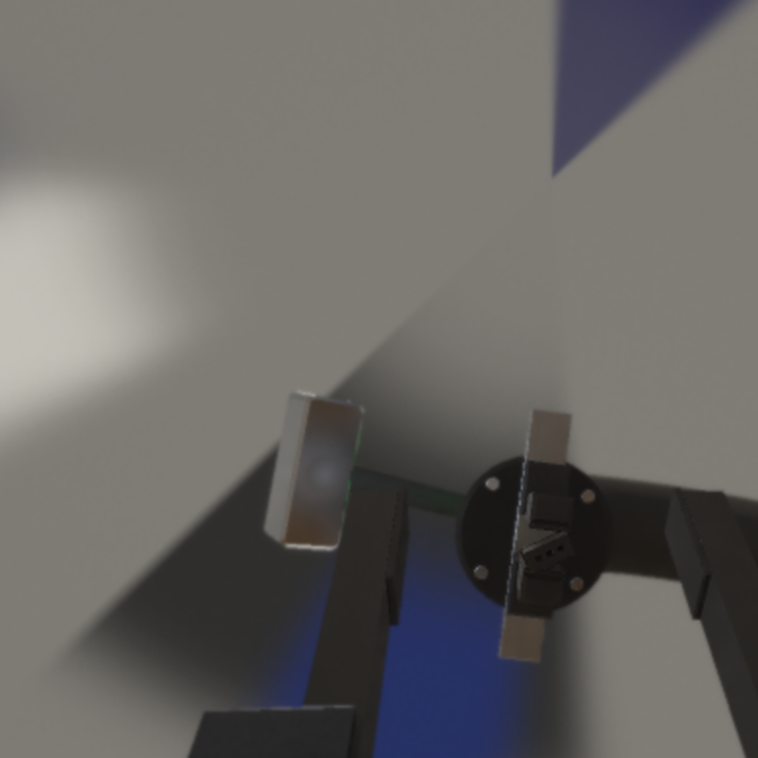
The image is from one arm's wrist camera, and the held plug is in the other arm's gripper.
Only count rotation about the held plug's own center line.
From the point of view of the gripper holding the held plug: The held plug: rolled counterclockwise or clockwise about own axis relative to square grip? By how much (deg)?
Clockwise, 32 deg

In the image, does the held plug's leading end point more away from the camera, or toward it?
Toward

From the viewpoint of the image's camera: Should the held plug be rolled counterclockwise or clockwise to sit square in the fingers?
Clockwise

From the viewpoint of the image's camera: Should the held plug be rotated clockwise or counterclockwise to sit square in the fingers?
Clockwise
